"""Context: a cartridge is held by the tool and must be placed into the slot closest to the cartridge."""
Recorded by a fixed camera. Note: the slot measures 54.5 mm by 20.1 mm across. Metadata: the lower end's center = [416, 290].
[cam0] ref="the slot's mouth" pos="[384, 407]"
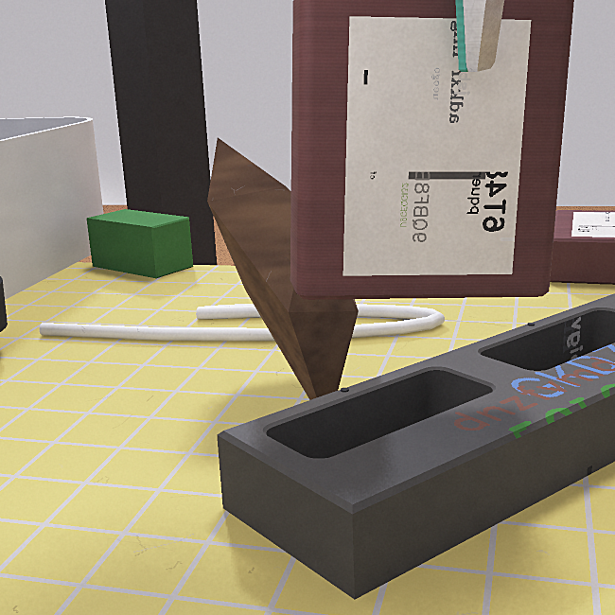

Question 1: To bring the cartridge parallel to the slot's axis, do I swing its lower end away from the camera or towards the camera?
away

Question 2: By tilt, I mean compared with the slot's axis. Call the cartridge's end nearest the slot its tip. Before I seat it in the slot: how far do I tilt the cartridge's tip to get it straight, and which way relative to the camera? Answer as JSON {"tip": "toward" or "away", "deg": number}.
{"tip": "away", "deg": 4}

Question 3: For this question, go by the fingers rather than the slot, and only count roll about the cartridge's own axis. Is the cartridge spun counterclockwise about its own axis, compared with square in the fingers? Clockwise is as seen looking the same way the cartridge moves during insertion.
no

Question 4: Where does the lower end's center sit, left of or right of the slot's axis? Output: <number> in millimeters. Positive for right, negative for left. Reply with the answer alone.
7.2

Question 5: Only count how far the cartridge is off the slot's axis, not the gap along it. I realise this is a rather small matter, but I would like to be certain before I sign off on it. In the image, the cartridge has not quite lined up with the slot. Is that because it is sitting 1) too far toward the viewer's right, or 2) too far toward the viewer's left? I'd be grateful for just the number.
1

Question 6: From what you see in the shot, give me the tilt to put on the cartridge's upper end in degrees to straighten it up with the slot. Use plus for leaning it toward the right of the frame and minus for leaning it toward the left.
-3°

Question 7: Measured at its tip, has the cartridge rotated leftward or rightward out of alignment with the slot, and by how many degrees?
Leftward, 3°

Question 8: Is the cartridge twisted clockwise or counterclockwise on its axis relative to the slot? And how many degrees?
clockwise, 32 degrees

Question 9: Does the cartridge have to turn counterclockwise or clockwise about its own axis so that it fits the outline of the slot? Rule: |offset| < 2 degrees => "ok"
counterclockwise

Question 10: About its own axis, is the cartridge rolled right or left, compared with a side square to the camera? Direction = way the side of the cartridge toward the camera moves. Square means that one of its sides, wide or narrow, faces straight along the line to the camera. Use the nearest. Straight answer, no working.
right
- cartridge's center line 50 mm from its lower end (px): [428, 40]
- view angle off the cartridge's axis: 78 degrees
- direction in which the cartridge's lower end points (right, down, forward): [-0.01, 0.97, 0.26]
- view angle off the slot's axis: 66 degrees
